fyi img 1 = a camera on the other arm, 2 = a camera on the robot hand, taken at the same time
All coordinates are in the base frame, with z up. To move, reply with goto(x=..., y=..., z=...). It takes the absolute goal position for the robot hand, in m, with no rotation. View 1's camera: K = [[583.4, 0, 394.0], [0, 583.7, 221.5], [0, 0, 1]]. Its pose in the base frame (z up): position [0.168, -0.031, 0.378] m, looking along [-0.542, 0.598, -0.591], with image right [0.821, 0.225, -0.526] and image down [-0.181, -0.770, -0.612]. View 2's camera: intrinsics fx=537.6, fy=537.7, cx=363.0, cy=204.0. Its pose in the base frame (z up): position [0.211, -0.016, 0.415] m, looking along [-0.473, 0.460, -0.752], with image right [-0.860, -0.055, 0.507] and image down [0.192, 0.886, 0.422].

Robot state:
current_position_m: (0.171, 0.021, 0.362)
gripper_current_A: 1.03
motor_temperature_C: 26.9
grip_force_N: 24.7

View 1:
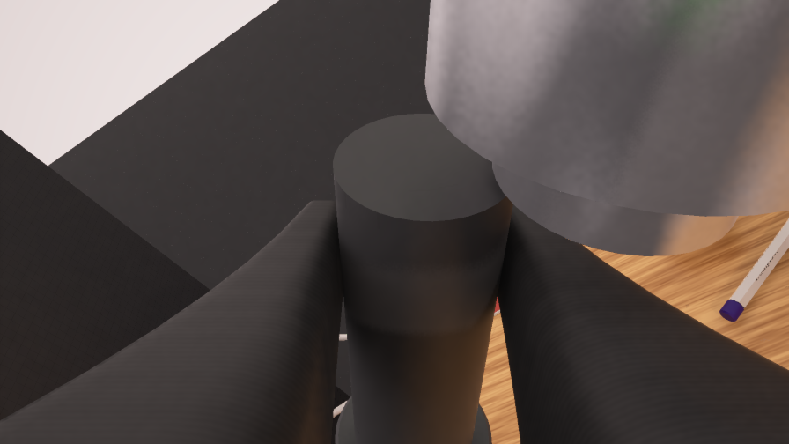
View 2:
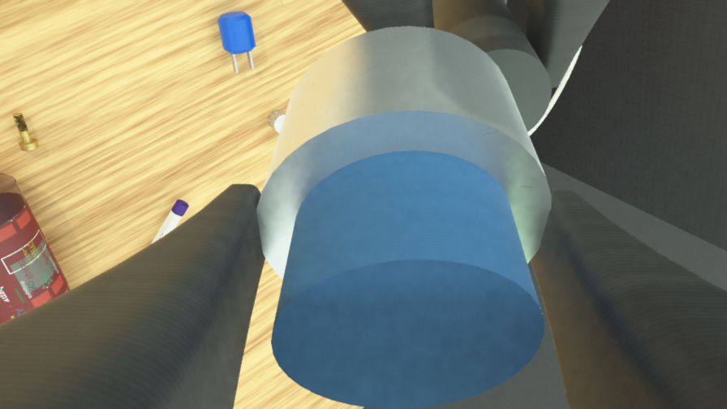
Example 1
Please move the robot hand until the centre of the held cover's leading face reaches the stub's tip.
goto(x=0.154, y=0.020, z=0.371)
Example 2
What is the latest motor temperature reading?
26.9 C
